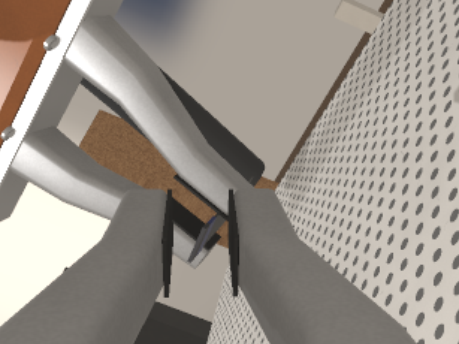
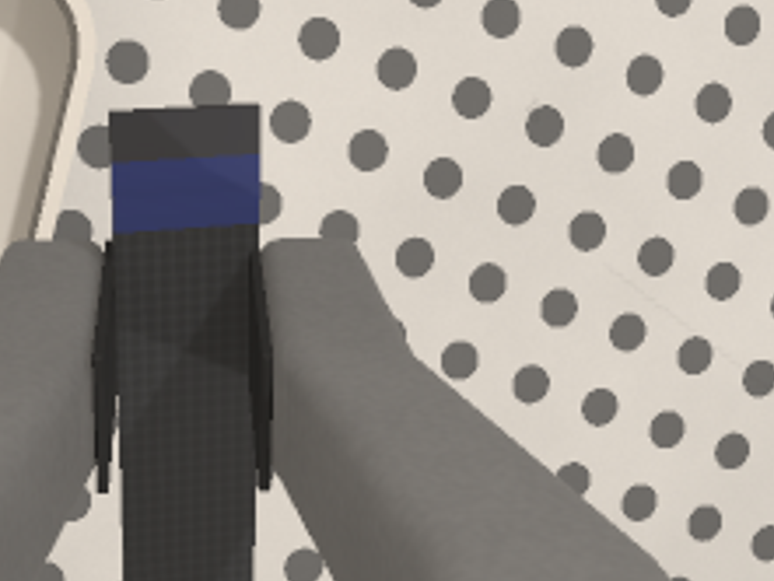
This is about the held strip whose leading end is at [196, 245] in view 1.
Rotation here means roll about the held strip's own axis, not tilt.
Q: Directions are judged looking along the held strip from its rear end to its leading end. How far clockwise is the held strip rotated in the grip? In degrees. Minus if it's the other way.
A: 11
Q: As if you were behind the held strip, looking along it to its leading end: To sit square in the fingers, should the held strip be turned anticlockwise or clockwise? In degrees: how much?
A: Anticlockwise, 11°
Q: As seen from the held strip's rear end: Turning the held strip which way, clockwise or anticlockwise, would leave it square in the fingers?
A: Anticlockwise
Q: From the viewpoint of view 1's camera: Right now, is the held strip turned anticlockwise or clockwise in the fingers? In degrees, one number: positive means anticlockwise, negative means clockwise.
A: 11
